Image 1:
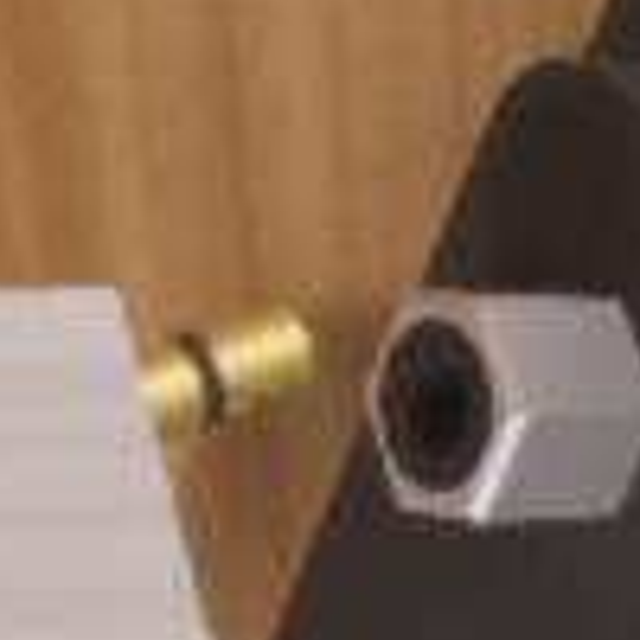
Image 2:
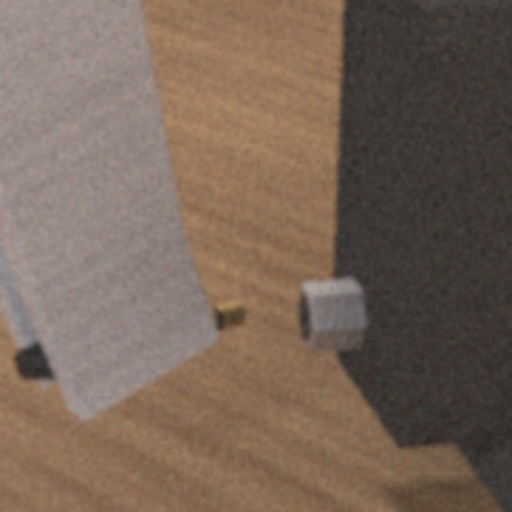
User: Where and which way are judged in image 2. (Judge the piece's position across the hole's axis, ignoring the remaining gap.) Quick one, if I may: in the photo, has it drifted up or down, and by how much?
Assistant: Up, 1.3 mm
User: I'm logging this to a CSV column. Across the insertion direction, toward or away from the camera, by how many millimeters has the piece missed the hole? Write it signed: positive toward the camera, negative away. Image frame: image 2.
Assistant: -2.9
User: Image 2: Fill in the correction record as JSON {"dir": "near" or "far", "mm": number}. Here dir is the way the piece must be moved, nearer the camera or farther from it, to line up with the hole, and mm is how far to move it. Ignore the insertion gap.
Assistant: {"dir": "near", "mm": 2.9}
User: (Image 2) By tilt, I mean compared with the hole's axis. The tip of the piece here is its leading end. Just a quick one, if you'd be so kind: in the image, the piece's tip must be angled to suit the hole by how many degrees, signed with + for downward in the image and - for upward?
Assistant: +8°
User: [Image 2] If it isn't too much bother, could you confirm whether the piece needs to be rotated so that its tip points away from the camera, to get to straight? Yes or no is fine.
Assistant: No
